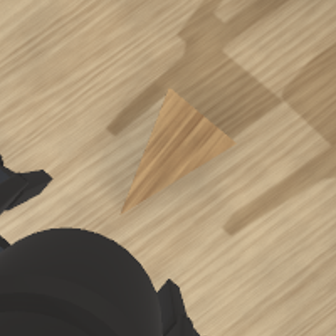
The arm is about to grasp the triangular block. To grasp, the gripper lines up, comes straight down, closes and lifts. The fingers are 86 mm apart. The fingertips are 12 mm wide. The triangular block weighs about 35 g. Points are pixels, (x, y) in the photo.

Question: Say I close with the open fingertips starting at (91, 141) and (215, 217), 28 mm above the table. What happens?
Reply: It's held firmly, and lifts cleanly.
